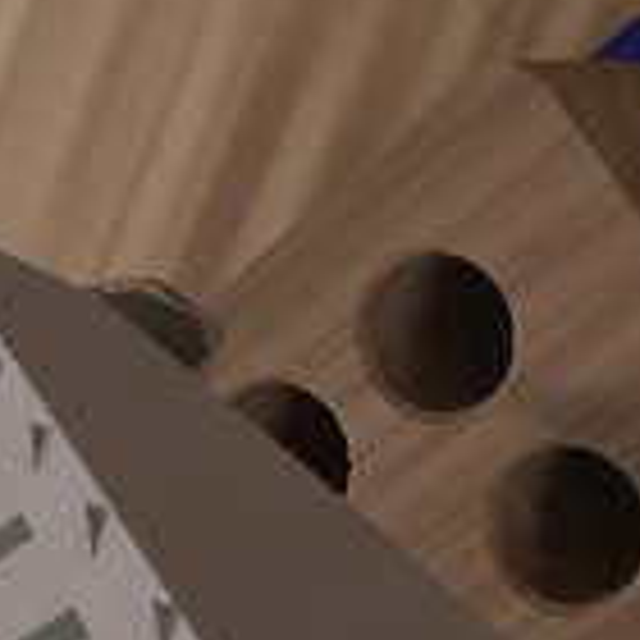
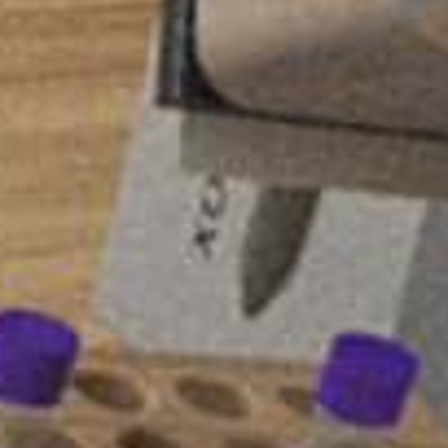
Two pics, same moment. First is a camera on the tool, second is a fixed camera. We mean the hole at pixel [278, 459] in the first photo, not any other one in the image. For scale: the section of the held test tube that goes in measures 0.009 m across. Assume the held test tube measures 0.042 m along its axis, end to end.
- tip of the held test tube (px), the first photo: (211, 334)
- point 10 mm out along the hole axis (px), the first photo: (204, 490)
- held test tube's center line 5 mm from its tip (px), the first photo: (170, 344)
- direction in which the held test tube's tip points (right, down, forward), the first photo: [0.64, -0.19, 0.74]
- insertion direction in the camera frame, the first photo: [0.63, -0.21, 0.75]
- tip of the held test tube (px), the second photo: (247, 320)
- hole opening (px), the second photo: (218, 397)
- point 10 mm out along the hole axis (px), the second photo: (241, 329)
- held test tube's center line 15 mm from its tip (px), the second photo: (280, 216)
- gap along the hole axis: 7.4 mm
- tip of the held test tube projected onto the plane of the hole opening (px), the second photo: (231, 369)
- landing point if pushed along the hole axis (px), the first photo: (266, 319)
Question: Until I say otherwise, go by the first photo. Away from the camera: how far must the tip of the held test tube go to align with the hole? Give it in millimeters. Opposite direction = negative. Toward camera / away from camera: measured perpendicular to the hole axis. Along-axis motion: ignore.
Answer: 2.8
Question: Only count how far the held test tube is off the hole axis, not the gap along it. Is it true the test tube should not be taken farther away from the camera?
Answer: No
